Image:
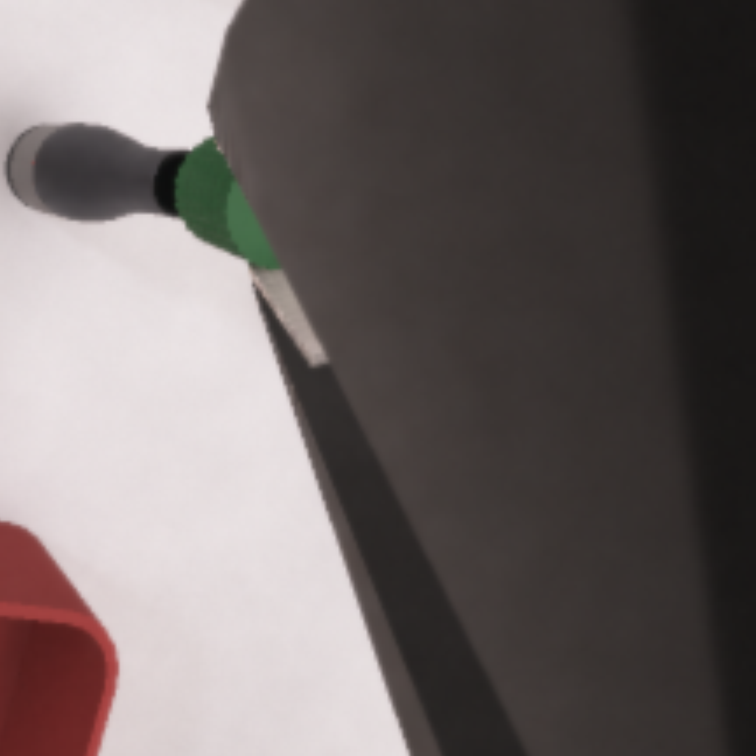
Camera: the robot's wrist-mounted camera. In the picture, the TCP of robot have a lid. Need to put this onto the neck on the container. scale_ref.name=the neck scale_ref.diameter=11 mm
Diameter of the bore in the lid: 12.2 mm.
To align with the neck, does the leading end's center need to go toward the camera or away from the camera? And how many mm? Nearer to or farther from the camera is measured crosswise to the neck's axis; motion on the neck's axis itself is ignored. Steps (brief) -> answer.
Leading end at (228, 188), neck at (183, 184)
Gap along the axis ≈ 10.3 mm
Pushed straight on, it lands at (193, 184)
Its miss has a component of 9.6 px away from the camera
Scale that way ≈ 5.72 px/mm
Offset = 9.6 / 5.72 = 1.7 mm
=> toward, 1.7 mm
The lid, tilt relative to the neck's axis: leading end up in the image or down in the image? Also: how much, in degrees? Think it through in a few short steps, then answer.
Leading end at (228, 188)
10 mm back along its center line: (264, 200)
If it were straight, that would be at (267, 193)
The difference has a component of 6.8 px down in the image
At about 7.43 px/mm, that's 6.8 / 7.43 = 0.9 mm
Its rear end leans asin(0.9 / 10) = 5° that way, so its leading end points up in the image
=> up, 5°
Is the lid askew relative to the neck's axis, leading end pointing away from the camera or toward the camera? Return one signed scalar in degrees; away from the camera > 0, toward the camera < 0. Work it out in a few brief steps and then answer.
If it were straight, the lid would be seen about 31° from end-on
It's seen about 30° from end-on
Its rear end leans 31 - 30 = 1° toward the camera, so its leading end points away from the camera
=> +1
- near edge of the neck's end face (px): (152, 180)
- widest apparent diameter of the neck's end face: 70 px
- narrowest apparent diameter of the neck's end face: 62 px
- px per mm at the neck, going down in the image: 6.4
